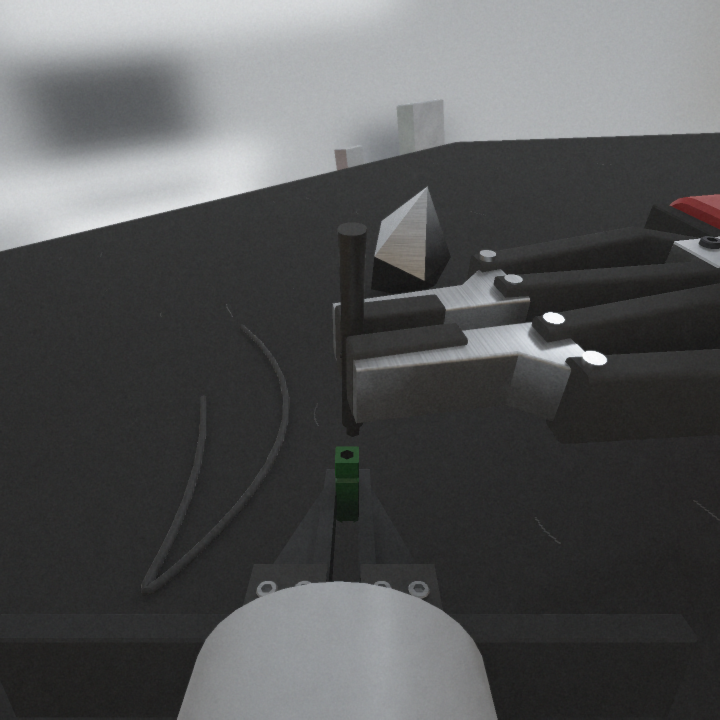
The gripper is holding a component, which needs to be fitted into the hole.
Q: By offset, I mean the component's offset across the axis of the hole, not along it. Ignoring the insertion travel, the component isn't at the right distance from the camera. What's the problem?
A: It's too close to the camera.
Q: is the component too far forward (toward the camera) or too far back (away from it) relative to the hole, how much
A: too far forward, 3.1 mm
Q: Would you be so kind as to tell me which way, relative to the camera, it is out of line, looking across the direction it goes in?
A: Toward the camera
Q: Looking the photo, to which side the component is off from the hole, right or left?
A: Right
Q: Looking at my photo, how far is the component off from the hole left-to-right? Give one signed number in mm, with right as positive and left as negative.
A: +1.7 mm
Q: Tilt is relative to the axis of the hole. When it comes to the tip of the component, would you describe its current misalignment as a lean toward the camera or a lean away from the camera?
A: Away
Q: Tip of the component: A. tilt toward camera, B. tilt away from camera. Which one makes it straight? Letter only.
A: A
